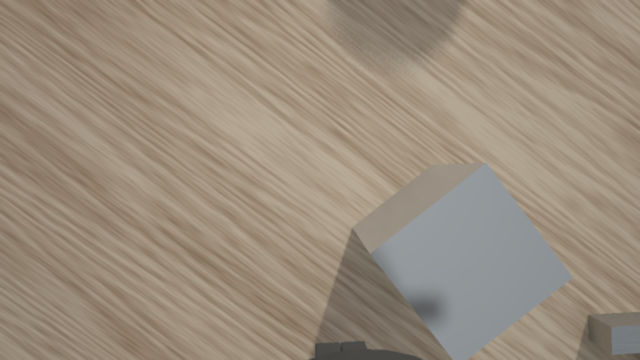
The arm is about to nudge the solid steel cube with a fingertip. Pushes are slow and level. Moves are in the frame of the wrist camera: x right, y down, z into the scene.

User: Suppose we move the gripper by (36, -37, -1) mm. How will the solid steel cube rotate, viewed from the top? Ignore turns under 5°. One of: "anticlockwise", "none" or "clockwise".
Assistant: clockwise

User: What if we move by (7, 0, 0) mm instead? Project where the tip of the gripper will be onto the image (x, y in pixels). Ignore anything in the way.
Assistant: (356, 349)

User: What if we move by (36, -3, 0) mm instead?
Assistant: (429, 343)

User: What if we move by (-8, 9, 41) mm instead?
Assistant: (320, 326)

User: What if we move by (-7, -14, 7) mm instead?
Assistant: (322, 309)
